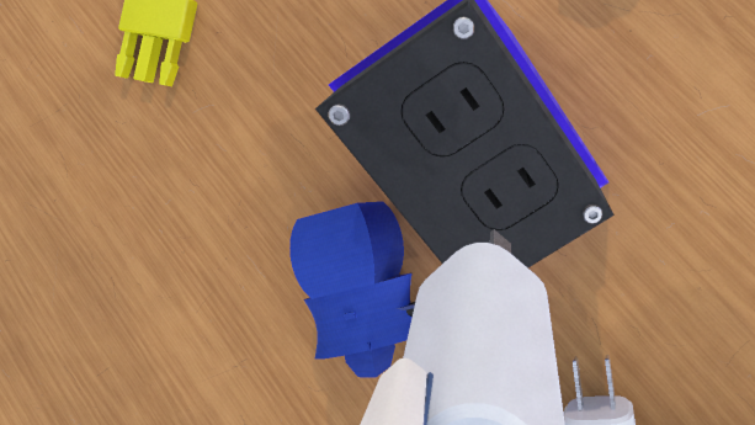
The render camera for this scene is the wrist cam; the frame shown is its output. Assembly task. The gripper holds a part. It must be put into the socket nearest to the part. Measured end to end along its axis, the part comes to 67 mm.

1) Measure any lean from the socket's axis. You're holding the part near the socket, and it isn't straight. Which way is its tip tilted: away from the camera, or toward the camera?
toward
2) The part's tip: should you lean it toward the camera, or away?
away
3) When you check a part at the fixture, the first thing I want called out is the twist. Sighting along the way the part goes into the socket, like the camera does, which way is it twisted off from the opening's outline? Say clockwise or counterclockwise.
counterclockwise
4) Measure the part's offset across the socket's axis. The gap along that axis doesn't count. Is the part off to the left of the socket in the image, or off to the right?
It's off to the left.
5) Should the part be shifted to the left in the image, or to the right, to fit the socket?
It should be shifted to the right.
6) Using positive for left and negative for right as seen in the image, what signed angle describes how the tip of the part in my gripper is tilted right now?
-1.5°
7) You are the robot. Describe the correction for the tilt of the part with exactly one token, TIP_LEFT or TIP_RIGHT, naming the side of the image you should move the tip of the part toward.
TIP_LEFT
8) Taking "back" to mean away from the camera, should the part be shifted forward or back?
forward
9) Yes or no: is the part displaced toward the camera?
No
